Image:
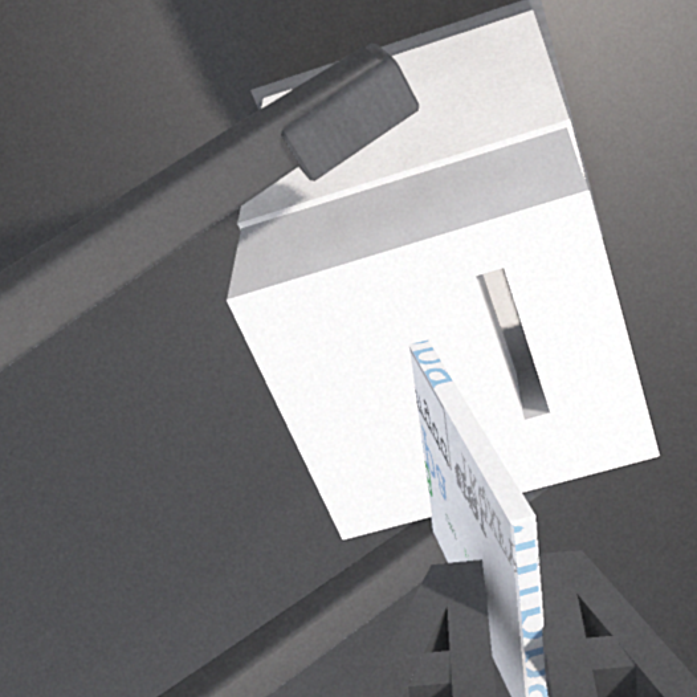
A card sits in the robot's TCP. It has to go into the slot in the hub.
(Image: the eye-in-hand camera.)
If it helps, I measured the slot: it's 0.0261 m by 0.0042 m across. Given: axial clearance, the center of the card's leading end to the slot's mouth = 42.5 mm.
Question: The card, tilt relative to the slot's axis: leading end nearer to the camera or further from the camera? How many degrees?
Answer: Further, 3.3°
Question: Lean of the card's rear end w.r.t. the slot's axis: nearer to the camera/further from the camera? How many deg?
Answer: Nearer, 3.3°
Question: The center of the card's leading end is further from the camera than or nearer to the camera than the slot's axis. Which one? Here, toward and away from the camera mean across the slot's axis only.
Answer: Nearer
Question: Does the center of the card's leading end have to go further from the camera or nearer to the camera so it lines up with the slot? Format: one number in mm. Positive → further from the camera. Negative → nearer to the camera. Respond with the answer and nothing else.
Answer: +17.5
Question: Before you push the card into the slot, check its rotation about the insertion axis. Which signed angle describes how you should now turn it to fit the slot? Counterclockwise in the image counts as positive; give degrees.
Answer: +12.1°
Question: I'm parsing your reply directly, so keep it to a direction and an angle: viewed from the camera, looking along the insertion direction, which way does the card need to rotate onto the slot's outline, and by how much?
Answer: counterclockwise 12.1°
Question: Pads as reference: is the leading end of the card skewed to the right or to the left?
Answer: Left
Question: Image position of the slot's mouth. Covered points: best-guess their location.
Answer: x=514, y=347
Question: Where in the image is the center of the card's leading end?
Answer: x=430, y=438
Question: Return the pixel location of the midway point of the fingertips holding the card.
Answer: x=508, y=577
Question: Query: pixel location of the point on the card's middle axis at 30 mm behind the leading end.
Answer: x=524, y=617
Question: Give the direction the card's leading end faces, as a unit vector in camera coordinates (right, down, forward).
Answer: [-0.26, -0.48, 0.83]
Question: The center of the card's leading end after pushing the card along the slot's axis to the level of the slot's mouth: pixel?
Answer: x=419, y=249
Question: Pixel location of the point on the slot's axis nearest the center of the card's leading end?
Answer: x=548, y=548
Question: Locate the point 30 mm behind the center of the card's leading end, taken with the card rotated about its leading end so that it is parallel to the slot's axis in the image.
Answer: x=442, y=648
